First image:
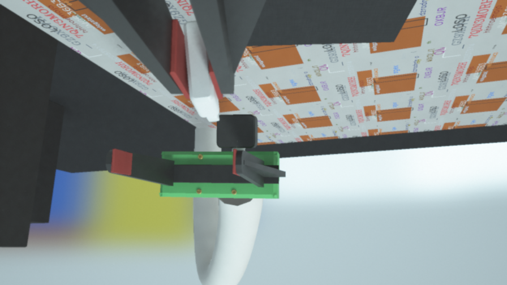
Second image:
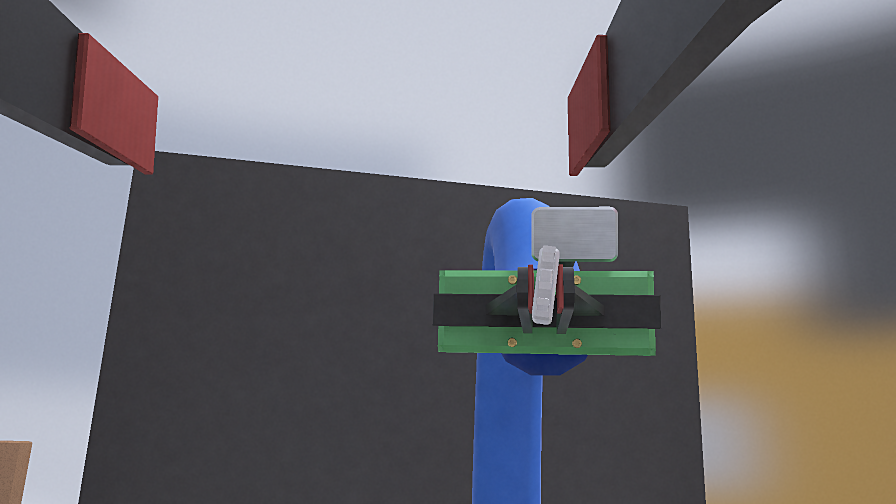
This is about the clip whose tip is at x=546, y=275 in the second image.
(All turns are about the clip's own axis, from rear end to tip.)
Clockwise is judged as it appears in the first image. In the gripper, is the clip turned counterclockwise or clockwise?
counterclockwise
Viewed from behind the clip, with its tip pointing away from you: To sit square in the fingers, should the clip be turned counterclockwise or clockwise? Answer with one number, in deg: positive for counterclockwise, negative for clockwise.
-7
